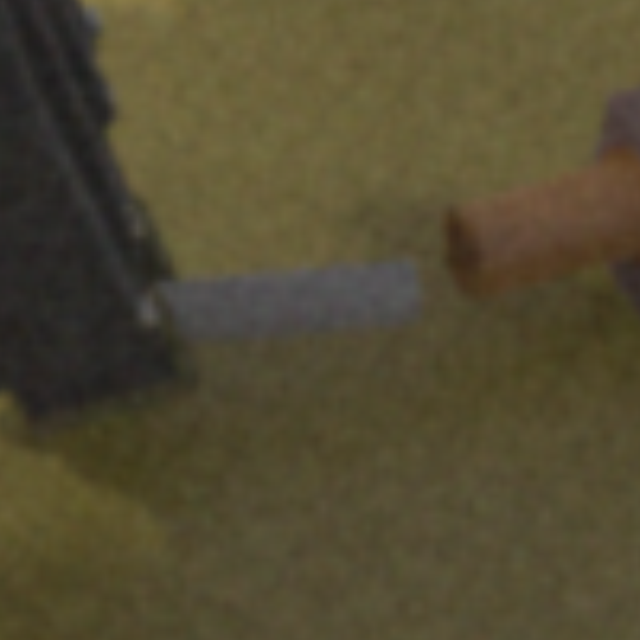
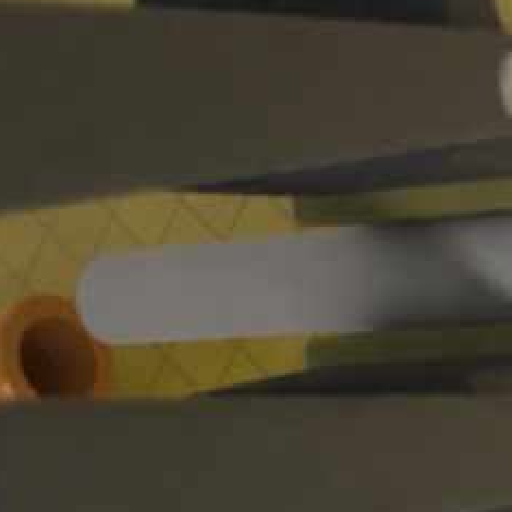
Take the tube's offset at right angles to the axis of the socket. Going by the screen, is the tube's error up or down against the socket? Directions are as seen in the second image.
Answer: The error is up on the screen.
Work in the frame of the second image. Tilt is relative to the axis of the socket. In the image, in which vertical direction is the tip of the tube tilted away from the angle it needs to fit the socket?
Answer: Up
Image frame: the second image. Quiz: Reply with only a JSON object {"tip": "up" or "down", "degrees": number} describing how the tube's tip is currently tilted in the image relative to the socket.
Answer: {"tip": "up", "degrees": 12}
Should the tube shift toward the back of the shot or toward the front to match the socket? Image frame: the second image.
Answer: Toward the front
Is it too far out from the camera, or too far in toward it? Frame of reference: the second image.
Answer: Too far out from the camera, 1 mm.
